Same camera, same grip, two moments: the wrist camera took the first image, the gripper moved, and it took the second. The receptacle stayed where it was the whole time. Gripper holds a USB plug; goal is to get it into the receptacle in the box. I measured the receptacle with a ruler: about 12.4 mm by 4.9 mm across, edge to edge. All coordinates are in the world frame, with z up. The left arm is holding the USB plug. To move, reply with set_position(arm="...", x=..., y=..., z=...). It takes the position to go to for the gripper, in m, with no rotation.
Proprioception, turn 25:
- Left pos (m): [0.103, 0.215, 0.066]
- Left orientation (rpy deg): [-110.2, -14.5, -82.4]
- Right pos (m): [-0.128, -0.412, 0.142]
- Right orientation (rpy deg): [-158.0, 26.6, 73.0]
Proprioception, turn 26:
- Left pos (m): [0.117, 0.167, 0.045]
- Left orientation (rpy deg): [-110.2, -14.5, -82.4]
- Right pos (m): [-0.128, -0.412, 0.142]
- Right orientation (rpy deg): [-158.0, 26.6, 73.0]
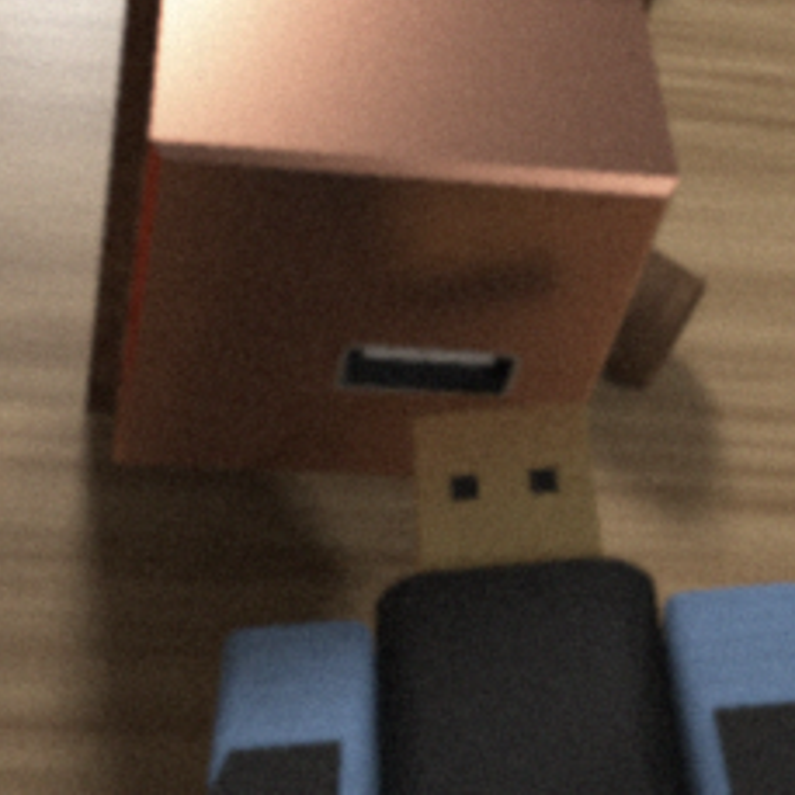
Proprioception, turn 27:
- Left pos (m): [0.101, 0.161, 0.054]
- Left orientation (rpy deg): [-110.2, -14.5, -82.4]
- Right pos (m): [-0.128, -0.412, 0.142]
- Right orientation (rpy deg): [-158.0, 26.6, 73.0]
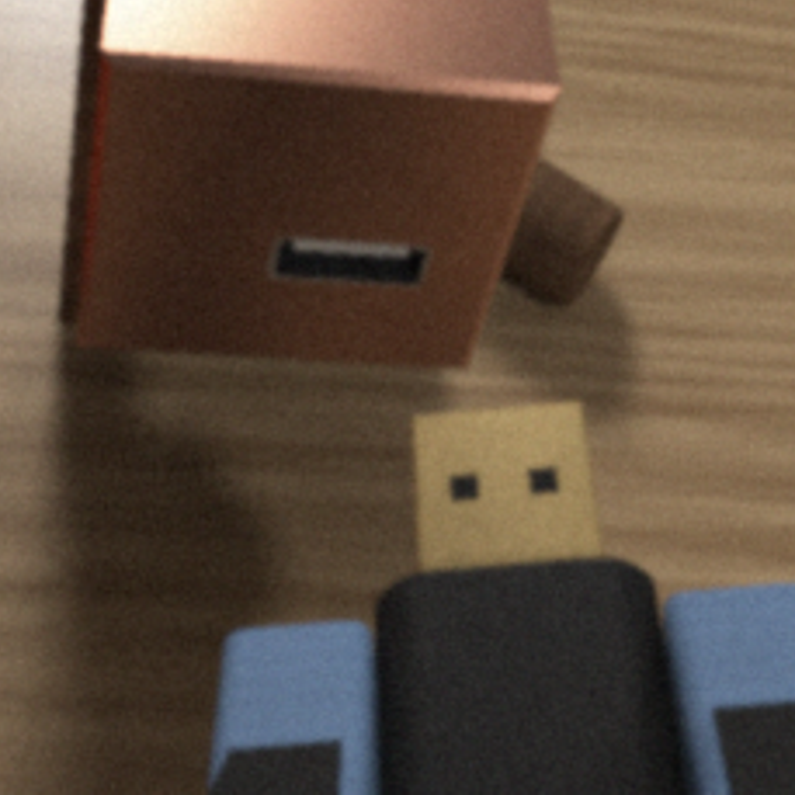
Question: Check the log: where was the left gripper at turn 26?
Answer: [0.117, 0.167, 0.045]

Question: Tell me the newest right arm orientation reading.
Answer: [-158.0, 26.6, 73.0]

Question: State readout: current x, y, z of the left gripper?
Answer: [0.101, 0.161, 0.054]
